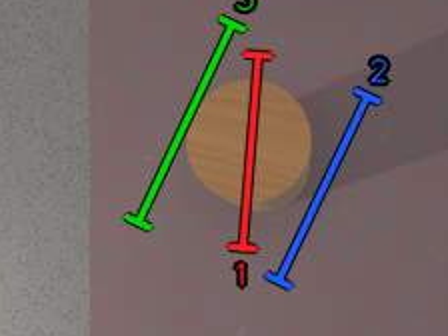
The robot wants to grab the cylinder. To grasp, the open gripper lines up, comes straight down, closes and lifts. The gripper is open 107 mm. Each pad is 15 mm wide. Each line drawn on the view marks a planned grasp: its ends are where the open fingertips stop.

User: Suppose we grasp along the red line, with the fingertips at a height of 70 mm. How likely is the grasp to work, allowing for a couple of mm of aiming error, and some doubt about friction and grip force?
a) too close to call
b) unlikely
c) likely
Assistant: c
